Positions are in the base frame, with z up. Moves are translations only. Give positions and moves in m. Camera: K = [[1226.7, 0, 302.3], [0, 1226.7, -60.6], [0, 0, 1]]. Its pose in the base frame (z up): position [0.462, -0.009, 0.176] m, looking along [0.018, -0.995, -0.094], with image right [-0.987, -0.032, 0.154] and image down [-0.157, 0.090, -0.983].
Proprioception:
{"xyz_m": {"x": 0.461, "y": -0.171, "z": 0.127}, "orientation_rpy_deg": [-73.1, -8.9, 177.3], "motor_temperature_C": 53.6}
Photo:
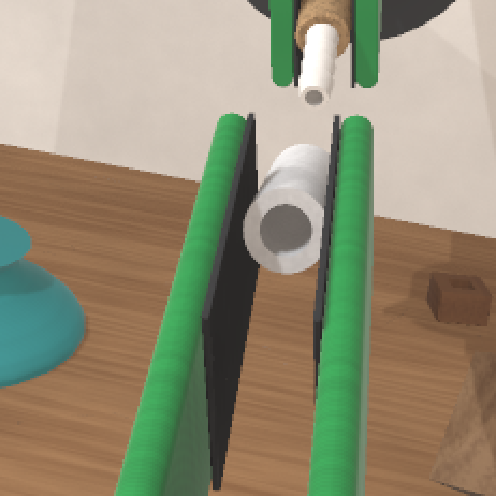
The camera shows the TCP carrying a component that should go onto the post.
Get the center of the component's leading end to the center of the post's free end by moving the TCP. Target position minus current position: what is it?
{"x": 0.000, "y": -0.022, "z": 0.007}

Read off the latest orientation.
[-73.1, -8.9, 177.3]
